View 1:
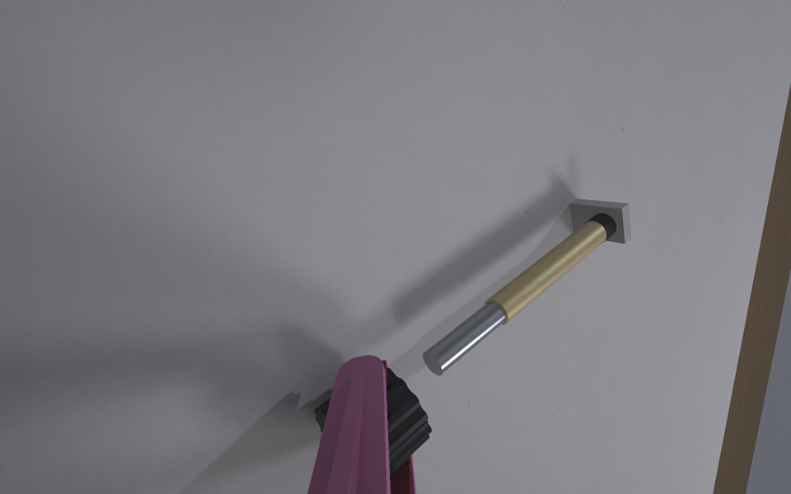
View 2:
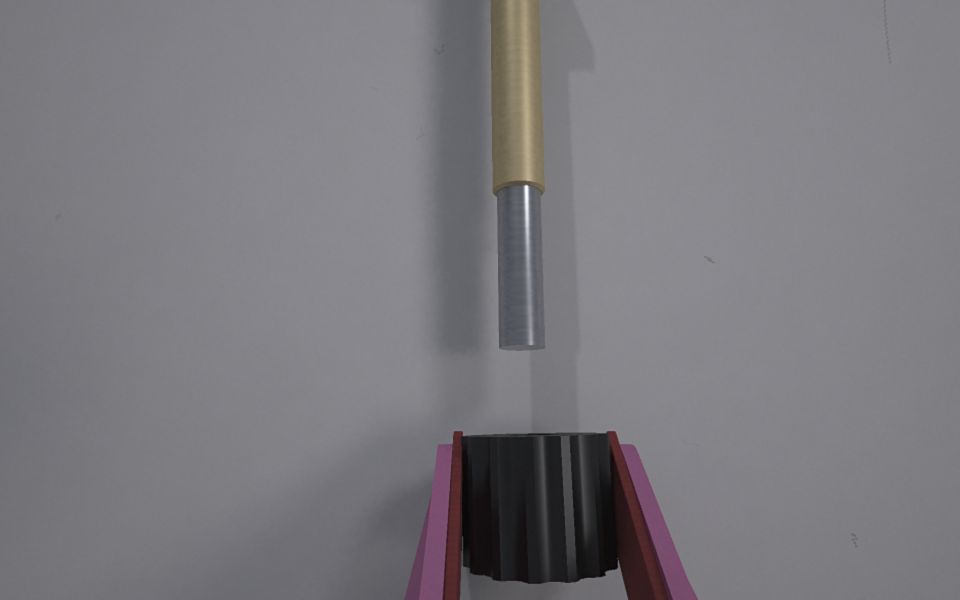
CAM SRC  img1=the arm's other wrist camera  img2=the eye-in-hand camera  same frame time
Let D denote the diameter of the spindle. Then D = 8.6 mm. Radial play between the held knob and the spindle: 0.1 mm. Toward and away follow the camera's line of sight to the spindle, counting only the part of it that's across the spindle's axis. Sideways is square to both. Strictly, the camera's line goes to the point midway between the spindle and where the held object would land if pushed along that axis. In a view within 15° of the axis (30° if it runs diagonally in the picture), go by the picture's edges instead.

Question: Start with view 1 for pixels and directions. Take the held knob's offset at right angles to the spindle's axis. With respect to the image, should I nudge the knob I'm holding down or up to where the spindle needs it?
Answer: up
